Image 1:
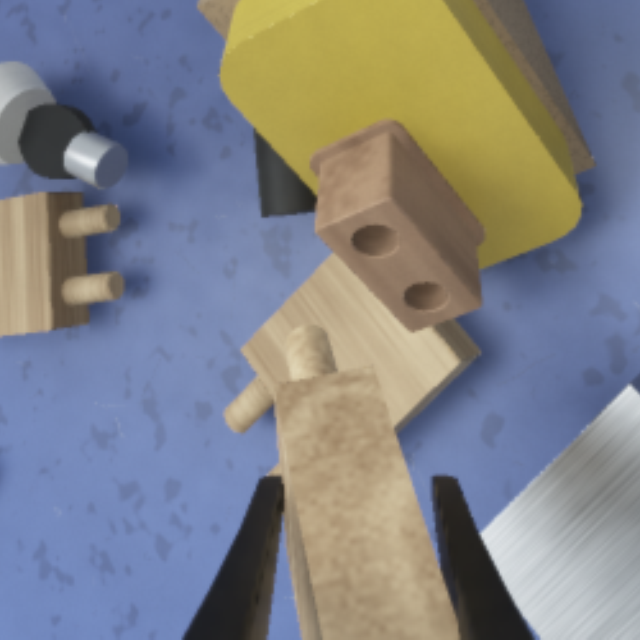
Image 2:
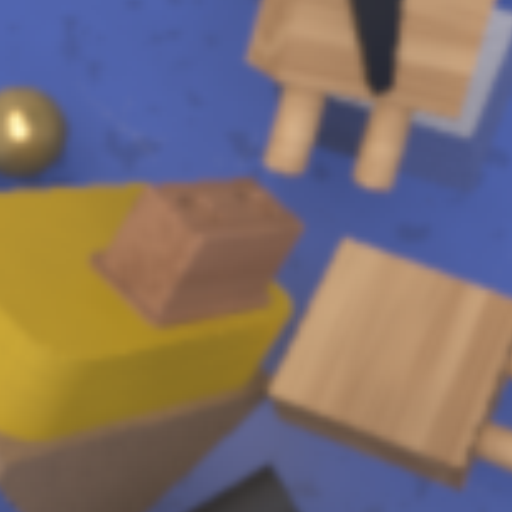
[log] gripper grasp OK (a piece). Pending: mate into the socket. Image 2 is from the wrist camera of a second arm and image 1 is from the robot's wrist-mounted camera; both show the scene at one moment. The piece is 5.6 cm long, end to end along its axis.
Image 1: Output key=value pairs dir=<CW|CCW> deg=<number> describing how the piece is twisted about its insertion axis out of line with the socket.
dir=CW deg=33

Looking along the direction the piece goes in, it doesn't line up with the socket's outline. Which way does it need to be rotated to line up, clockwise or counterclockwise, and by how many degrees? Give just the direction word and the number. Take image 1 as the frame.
counterclockwise 33

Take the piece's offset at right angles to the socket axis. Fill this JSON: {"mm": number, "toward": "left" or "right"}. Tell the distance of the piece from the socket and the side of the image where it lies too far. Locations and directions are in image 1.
{"mm": 15, "toward": "left"}

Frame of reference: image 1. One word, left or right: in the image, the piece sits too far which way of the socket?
left

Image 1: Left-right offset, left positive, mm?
15 mm

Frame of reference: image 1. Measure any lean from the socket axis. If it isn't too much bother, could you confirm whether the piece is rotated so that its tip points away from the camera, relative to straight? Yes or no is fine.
Yes

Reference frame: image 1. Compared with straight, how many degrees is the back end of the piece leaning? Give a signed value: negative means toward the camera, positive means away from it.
-9°

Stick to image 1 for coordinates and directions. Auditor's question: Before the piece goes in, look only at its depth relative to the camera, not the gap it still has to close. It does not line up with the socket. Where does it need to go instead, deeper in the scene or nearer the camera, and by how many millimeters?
Nearer the camera, 6 mm

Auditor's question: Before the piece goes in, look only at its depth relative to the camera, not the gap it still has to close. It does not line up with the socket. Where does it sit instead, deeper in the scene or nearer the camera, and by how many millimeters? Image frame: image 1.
Deeper in the scene, 6 mm

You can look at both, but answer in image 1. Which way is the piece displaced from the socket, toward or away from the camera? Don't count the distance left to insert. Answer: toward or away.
away

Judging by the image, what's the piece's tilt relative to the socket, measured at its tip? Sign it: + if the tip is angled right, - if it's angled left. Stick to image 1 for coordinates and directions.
-15°

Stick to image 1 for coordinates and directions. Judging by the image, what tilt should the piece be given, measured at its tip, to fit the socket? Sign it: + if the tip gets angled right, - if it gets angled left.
15°
